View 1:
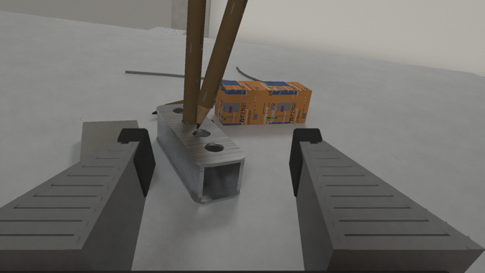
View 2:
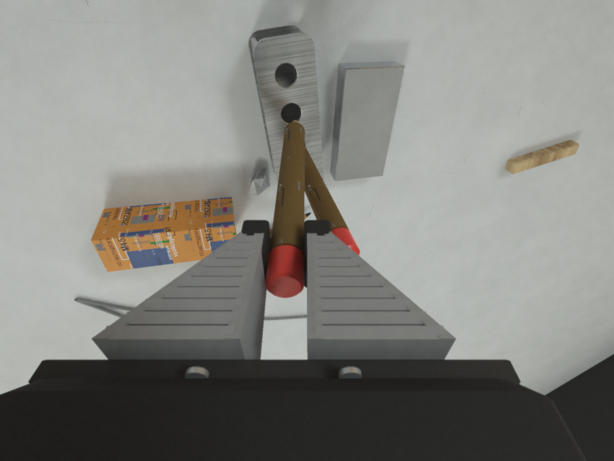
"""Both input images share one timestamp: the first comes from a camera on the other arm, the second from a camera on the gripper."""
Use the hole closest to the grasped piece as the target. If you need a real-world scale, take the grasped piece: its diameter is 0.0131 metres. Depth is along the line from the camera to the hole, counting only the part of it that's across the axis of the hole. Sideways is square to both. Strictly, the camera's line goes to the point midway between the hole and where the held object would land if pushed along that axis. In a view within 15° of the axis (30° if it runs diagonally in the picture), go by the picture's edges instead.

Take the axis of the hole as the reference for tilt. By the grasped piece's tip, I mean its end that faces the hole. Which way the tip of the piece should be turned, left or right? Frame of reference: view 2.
It should be turned to the left.
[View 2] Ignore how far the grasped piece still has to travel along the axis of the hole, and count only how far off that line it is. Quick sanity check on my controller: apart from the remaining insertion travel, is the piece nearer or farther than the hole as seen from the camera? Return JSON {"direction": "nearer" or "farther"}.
{"direction": "farther"}
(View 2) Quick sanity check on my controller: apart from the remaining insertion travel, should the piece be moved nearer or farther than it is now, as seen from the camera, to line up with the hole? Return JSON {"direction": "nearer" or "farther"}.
{"direction": "nearer"}
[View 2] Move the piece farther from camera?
No
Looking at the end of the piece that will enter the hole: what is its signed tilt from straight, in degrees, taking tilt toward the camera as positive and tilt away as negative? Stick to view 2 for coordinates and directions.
-6°
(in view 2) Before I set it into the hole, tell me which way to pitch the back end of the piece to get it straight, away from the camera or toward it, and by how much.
Away from the camera by 6°
